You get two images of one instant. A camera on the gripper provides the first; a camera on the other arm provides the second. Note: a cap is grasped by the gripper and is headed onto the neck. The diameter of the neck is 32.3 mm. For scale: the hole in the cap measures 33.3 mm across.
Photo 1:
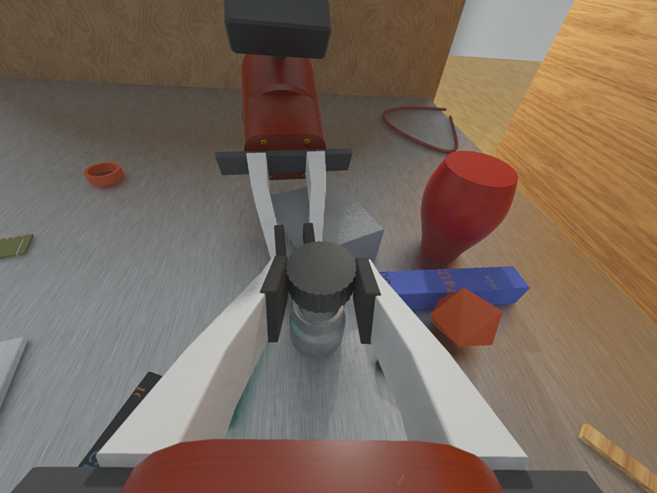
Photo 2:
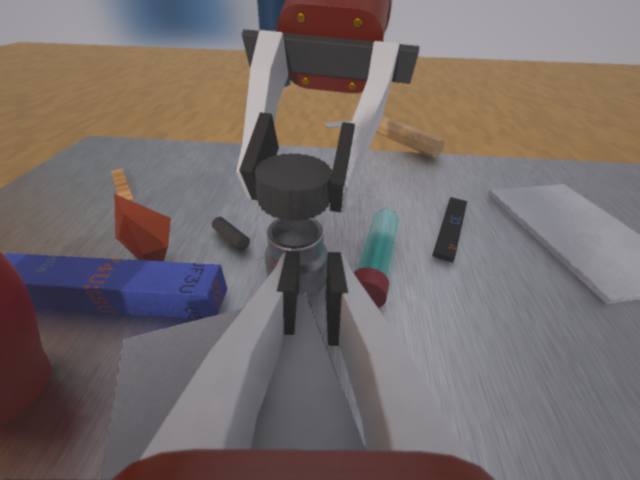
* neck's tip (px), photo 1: [319, 302]
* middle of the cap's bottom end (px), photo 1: [320, 284]
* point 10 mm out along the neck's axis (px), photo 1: [319, 293]
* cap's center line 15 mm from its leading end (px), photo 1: [321, 267]
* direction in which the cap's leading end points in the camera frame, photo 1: [-0.03, 0.70, 0.71]
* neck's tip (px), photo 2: [295, 230]
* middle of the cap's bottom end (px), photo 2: [294, 199]
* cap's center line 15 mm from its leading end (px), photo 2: [294, 173]
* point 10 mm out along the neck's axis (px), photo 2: [294, 216]
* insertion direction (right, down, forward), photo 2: [-0.02, 0.75, 0.66]
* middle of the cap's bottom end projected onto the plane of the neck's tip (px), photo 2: [295, 229]
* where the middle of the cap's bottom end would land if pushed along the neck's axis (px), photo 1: [319, 304]
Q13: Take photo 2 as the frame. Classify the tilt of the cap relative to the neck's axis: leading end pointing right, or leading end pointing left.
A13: left
